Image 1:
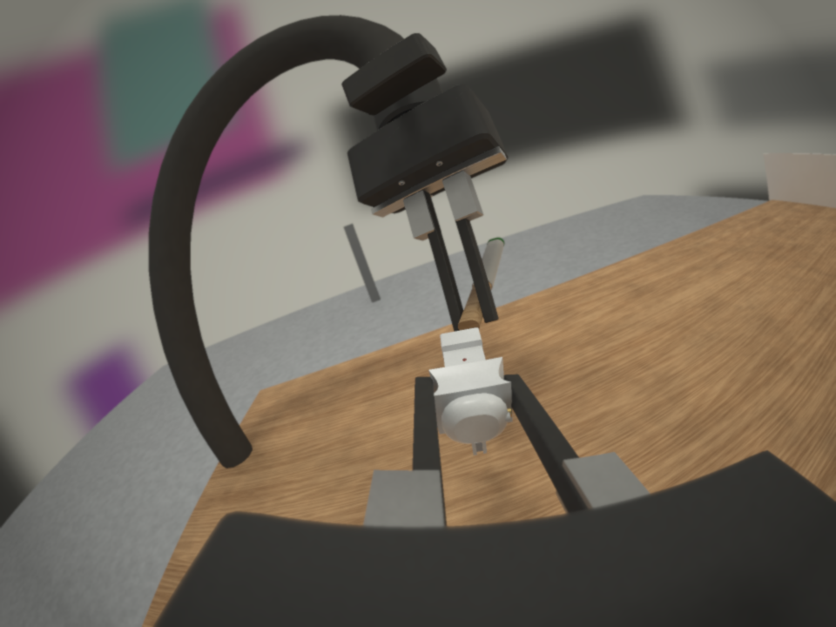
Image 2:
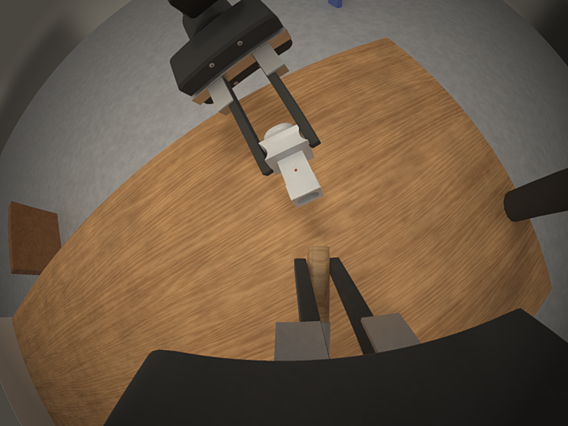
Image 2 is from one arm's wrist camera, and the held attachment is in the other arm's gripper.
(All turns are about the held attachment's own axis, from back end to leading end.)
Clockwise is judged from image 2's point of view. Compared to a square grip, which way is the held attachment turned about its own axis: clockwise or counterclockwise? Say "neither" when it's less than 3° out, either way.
Clockwise
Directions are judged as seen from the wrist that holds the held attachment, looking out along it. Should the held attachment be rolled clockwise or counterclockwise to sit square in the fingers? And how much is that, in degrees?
Clockwise, 11°
